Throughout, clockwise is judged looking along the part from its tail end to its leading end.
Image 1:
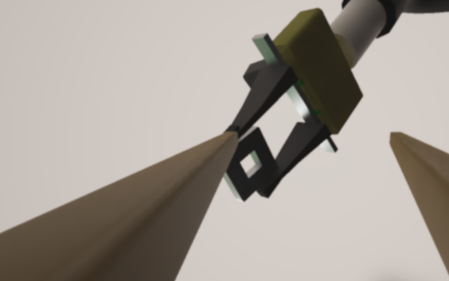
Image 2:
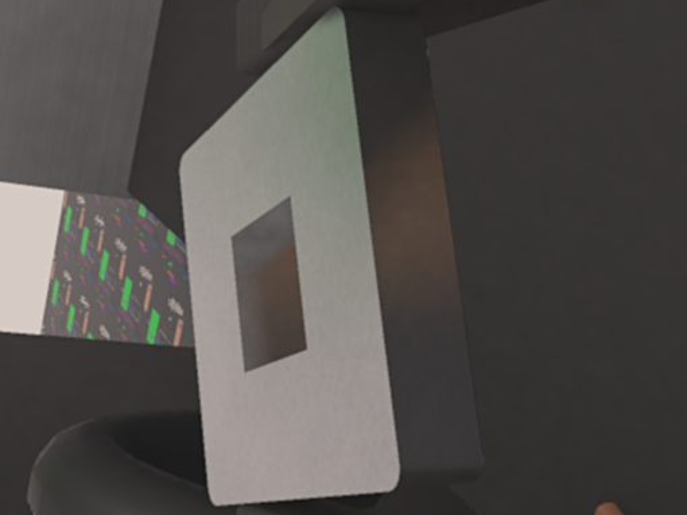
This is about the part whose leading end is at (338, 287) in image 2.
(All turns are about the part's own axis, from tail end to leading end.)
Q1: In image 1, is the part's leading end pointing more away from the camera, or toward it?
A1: toward
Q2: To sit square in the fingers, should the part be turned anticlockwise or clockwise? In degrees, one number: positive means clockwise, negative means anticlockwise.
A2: 12
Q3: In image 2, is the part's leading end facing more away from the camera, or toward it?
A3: away
